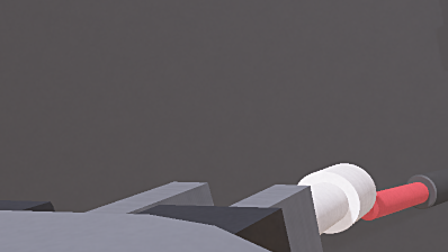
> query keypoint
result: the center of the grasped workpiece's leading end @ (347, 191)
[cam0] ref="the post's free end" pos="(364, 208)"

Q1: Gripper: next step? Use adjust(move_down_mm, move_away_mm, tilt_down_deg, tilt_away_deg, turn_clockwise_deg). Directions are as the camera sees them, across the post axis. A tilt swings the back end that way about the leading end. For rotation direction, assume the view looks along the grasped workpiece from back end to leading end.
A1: adjust(6.6, -0.1, -6, 16, 0)
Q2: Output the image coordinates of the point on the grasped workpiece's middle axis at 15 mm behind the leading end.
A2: (332, 199)
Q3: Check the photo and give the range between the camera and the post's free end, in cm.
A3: 18.0 cm
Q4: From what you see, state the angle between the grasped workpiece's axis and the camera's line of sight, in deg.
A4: 19
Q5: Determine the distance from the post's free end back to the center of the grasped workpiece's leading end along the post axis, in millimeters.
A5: 5.9
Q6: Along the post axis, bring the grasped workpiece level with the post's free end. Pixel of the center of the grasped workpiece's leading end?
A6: (358, 189)
